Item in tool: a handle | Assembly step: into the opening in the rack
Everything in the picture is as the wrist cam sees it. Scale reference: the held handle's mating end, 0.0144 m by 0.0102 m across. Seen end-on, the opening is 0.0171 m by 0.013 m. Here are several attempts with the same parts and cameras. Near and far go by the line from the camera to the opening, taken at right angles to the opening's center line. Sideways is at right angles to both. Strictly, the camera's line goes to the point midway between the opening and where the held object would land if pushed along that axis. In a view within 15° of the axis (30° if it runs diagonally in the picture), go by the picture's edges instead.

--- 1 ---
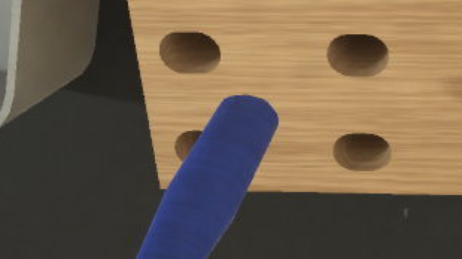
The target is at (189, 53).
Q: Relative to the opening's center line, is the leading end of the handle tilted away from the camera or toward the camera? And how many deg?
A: 3° toward

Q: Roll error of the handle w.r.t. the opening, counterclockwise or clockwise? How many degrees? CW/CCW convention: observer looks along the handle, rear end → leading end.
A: 15° clockwise

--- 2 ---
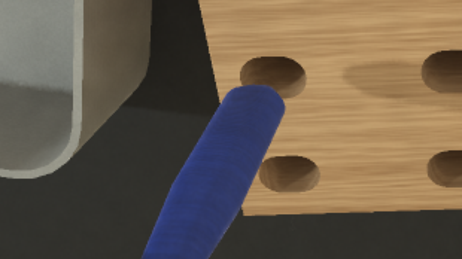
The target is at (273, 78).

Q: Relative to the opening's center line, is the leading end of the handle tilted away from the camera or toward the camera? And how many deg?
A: 3° toward

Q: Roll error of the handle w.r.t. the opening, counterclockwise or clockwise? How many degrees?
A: 1° clockwise

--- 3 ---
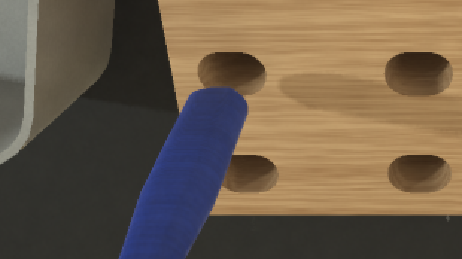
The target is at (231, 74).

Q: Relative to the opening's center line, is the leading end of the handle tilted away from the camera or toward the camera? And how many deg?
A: 0°

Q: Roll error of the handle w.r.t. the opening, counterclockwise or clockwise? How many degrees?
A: 0°

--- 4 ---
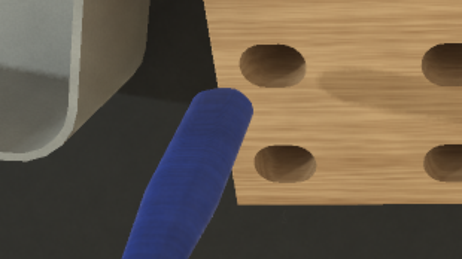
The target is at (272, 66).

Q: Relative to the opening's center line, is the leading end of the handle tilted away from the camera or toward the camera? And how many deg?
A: 0°

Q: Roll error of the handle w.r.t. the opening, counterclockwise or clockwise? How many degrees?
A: 1° clockwise

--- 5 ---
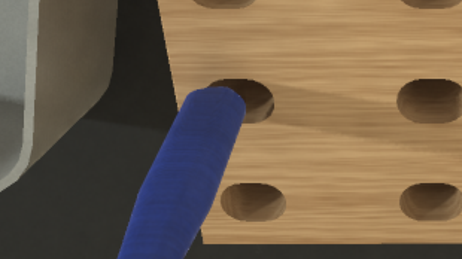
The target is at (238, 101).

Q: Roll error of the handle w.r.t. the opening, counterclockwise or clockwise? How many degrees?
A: 0°

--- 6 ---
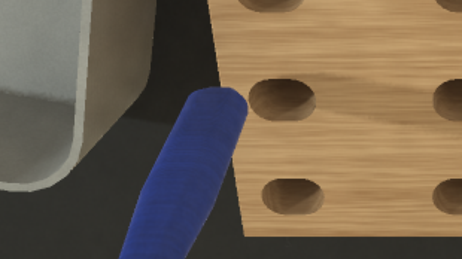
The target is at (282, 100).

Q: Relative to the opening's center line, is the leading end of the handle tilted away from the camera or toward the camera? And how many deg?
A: 0°

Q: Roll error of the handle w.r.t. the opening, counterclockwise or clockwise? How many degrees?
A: 0°
